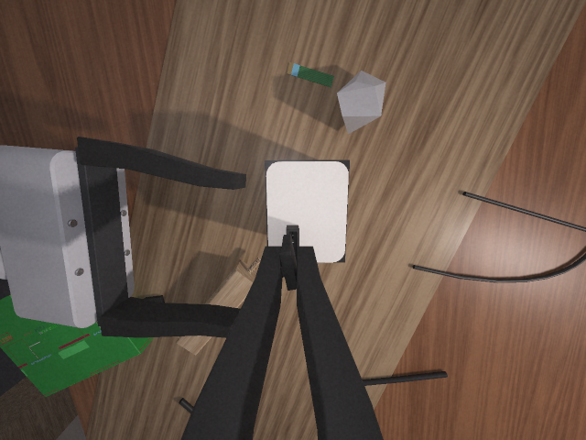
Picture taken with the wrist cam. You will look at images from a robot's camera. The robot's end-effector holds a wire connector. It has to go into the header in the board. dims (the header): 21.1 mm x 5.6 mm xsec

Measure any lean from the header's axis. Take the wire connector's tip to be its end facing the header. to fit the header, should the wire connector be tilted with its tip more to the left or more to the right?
left
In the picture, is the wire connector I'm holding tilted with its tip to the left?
No
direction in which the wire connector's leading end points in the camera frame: [0.01, -0.27, 0.96]
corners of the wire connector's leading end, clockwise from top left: (283, 234), (290, 233), (296, 262), (289, 263)
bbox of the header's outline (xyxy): [288, 231, 297, 261]
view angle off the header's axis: 19 degrees
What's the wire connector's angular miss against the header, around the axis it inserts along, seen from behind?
10 degrees counterclockwise
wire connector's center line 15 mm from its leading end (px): (289, 259)
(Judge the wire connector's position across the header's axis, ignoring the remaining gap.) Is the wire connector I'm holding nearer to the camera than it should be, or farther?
It's nearer than it should be.
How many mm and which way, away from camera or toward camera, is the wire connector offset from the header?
1.2 mm toward the camera.
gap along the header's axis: 8.1 mm
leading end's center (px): (290, 248)
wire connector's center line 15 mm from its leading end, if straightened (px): (290, 257)
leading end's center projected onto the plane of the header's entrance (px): (289, 244)
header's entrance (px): (292, 246)
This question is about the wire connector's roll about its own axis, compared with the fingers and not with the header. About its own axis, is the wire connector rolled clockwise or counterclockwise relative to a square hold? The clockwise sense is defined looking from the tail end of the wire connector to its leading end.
counterclockwise
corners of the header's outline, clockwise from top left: (288, 231), (297, 231), (297, 260), (288, 261)
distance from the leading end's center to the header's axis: 2.3 mm
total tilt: 4 degrees
